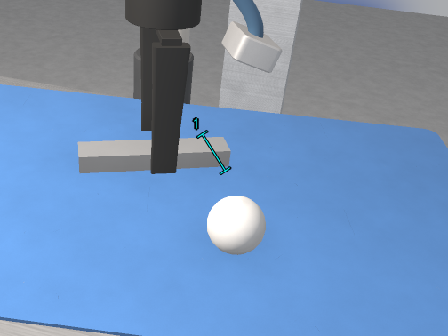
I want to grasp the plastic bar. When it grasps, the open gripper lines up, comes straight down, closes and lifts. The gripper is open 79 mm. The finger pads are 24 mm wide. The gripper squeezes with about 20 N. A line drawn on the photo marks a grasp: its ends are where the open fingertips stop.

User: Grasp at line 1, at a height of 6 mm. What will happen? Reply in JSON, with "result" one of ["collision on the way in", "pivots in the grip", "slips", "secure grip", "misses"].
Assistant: {"result": "secure grip"}
